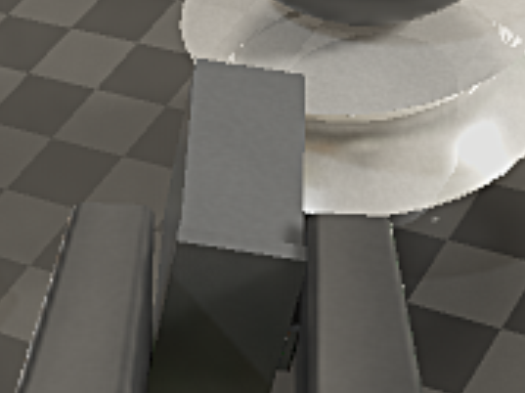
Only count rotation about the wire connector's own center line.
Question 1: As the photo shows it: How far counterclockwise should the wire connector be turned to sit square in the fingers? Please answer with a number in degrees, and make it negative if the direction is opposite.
+8
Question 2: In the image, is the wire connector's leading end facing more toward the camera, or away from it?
Away
